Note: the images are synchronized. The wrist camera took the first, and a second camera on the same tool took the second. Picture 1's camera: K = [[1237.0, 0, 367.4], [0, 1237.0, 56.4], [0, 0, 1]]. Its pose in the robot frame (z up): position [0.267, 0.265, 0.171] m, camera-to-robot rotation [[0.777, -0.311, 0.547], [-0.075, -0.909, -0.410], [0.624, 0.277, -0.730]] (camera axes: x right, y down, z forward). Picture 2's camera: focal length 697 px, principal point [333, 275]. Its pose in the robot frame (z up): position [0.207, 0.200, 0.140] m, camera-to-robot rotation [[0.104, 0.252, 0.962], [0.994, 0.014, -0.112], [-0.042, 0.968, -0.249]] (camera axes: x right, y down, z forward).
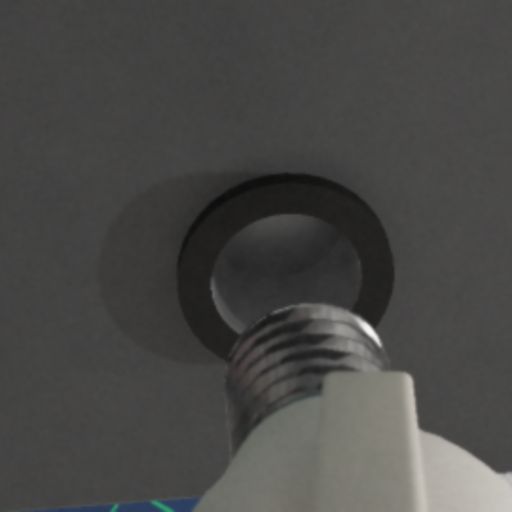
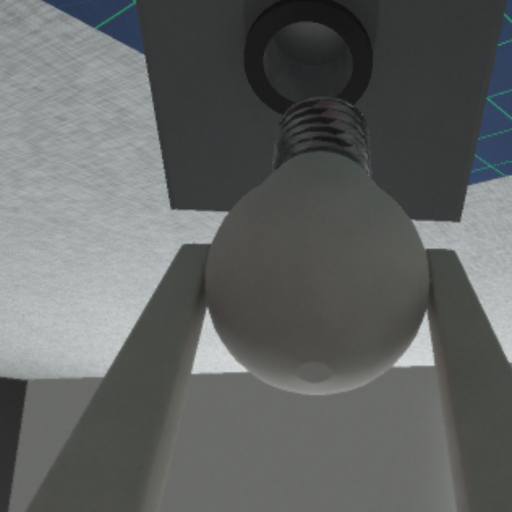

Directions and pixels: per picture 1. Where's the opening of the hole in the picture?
[287, 281]

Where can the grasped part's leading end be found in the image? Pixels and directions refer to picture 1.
[304, 369]

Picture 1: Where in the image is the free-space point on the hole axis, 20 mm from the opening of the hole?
[301, 377]

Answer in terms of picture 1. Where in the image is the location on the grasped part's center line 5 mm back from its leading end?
[310, 398]

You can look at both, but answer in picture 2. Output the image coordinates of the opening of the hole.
[307, 65]

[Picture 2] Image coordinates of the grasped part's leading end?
[323, 133]

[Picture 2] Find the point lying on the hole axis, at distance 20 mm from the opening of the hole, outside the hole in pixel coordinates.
[302, 118]

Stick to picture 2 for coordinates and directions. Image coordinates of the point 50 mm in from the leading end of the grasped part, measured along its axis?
[314, 356]

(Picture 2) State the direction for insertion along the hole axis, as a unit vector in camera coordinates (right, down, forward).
[0.03, -0.70, 0.71]

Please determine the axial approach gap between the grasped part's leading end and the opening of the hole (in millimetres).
25 mm

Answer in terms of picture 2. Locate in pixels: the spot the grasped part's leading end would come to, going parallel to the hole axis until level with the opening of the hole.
[328, 65]

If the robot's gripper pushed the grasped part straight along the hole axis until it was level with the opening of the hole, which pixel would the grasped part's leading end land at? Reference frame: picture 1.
[286, 251]

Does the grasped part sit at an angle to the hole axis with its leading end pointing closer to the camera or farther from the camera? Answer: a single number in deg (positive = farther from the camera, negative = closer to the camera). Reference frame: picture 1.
1

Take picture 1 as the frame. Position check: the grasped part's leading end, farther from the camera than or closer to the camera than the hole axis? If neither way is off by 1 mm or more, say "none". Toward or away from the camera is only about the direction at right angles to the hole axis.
Closer

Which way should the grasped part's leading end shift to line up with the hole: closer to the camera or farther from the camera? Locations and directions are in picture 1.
Farther

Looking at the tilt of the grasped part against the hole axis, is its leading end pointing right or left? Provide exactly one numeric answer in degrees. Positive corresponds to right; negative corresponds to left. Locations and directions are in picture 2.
-1
